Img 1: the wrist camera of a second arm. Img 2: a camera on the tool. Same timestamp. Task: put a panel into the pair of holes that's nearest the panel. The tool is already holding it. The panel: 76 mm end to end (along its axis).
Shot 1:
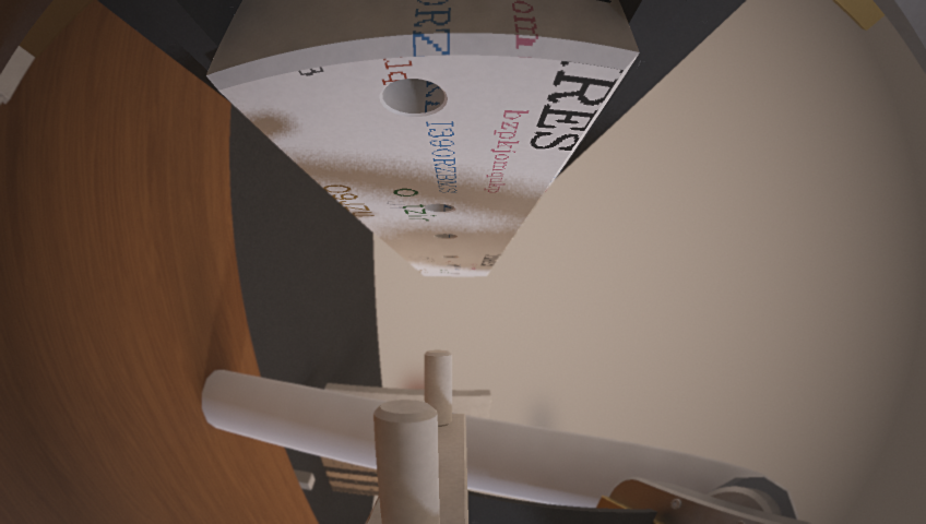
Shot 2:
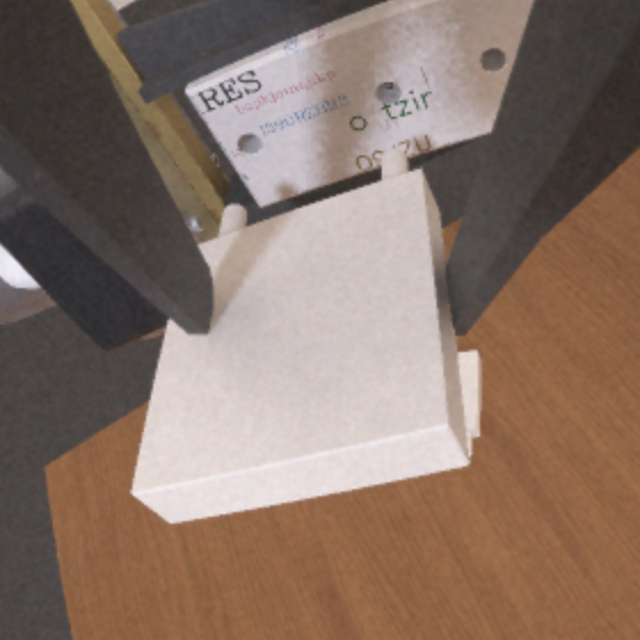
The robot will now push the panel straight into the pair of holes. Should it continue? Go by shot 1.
Yes. It's lined up and straight, so push it straight in.

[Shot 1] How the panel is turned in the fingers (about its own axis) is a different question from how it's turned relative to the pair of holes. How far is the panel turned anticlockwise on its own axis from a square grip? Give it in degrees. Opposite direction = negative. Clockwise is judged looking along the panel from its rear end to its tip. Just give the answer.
23

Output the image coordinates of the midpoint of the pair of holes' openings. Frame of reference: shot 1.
(430, 172)

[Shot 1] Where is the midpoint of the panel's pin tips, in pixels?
(427, 368)

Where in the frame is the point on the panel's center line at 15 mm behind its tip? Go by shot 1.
(429, 461)

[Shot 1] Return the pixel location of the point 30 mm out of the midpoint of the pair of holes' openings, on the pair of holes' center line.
(427, 372)

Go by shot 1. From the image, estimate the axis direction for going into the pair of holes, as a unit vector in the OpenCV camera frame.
[0.00, -0.99, 0.14]

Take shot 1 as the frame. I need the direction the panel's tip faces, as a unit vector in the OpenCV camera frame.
[0.00, -0.99, 0.14]

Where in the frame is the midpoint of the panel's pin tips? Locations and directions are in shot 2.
(311, 184)

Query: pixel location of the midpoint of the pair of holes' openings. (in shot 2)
(317, 118)

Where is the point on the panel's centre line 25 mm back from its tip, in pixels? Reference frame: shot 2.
(305, 258)

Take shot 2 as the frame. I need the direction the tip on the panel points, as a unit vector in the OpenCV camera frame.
[0.01, -0.79, 0.61]

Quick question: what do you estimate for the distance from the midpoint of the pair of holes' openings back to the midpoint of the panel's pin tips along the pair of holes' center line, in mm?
29.4

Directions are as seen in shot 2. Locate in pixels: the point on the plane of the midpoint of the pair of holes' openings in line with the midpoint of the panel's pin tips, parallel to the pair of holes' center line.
(317, 118)

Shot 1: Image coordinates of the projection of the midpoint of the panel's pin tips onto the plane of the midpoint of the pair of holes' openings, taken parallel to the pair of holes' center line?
(430, 172)
